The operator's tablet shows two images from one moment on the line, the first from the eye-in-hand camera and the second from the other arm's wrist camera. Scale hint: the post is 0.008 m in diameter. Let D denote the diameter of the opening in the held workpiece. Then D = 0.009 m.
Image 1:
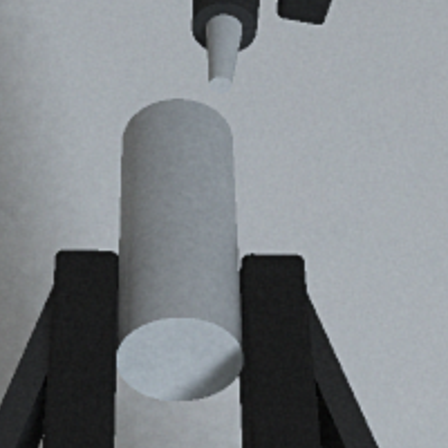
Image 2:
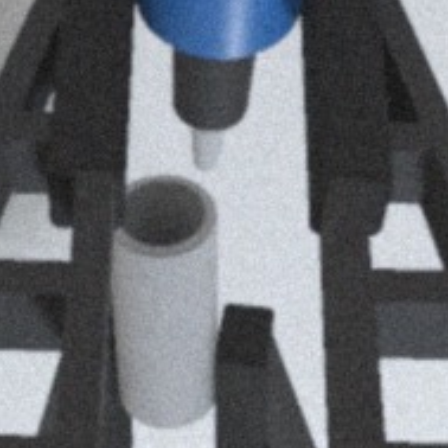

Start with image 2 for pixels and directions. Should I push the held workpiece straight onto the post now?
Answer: Not yet. Swing the held workpiece's back end 4° to the left and 5° further from the camera, pivoting on its leading end. Move the held workpiece 4.0 mm to the right. Then push it straight on.
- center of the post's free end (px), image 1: [220, 85]
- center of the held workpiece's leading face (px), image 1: [177, 141]
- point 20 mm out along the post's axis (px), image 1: [210, 225]
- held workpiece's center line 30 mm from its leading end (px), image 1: [179, 360]
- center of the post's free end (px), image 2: [205, 162]
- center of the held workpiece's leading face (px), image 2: [162, 213]
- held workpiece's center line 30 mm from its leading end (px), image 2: [169, 387]
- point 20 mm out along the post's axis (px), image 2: [196, 277]
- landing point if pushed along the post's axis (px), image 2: [164, 158]
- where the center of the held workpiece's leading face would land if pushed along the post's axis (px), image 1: [183, 80]
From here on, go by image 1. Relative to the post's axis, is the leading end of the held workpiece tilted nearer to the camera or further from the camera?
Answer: further
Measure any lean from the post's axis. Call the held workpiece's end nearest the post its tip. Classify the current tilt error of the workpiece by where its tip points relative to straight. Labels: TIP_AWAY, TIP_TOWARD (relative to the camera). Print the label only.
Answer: TIP_AWAY
